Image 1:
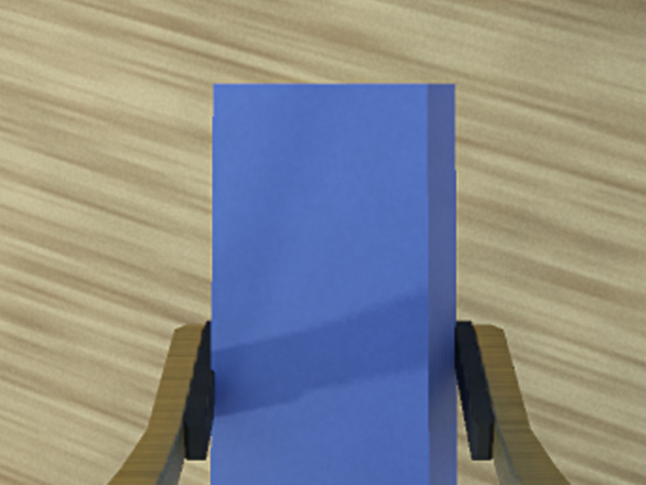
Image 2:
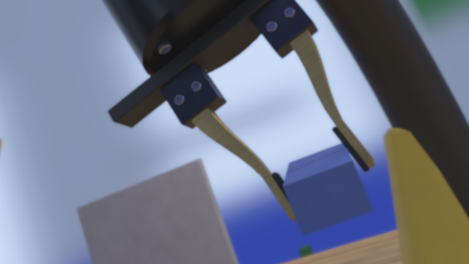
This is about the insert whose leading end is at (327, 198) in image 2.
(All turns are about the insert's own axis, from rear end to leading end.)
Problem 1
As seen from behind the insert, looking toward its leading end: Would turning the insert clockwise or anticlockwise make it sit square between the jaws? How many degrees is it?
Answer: Clockwise, 16°

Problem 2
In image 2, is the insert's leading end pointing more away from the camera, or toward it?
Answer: Toward
